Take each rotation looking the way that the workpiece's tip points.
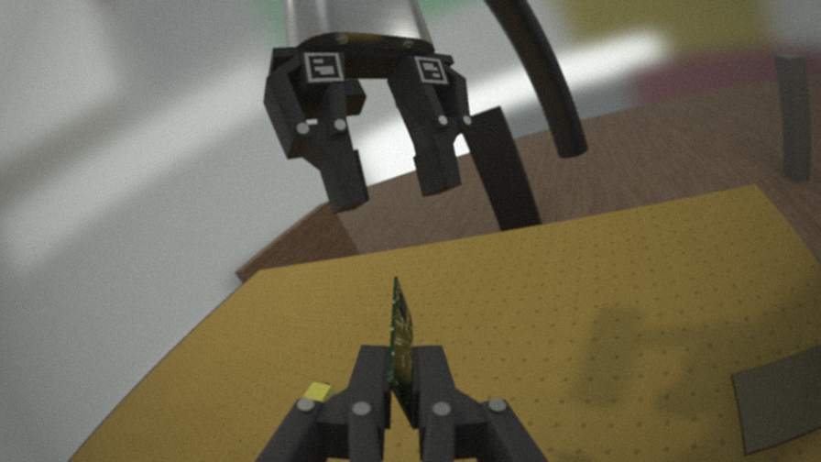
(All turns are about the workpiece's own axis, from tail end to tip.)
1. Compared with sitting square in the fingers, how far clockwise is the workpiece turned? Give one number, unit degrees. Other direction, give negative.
-17
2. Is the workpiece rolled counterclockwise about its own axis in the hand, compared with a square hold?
Yes
